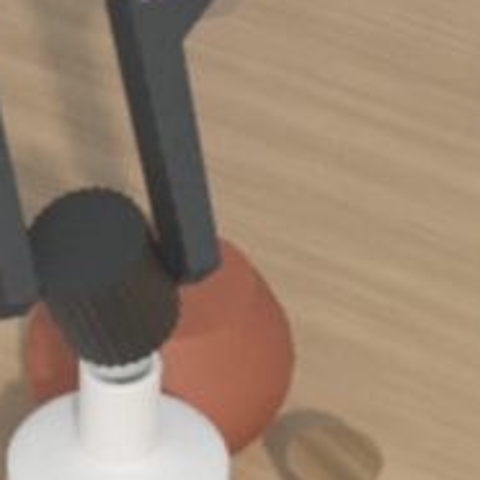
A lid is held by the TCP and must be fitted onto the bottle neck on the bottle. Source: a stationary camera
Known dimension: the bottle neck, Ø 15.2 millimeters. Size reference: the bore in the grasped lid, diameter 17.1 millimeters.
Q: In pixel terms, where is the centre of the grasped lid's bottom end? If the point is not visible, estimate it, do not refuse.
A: (120, 314)
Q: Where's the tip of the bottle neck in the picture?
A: (120, 362)
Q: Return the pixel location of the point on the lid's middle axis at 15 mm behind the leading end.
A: (99, 270)
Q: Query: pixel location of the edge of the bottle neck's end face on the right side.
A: (160, 363)
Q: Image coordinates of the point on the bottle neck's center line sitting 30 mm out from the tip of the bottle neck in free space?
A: (123, 235)
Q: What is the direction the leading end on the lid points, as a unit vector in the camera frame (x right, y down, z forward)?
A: [0.30, 0.46, 0.84]
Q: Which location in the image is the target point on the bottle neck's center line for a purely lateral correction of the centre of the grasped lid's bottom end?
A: (121, 314)
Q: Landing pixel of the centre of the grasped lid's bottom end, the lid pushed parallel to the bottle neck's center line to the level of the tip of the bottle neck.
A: (119, 361)
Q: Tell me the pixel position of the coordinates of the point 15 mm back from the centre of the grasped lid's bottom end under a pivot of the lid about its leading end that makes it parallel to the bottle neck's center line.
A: (122, 250)
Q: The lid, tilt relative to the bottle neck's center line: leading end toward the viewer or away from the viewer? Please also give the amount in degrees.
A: 18 degrees away
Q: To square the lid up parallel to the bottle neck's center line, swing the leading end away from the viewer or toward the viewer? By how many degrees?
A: 18 degrees toward
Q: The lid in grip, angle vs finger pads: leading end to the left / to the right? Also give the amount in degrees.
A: 21 degrees right
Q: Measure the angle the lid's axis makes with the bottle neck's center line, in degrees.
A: 24
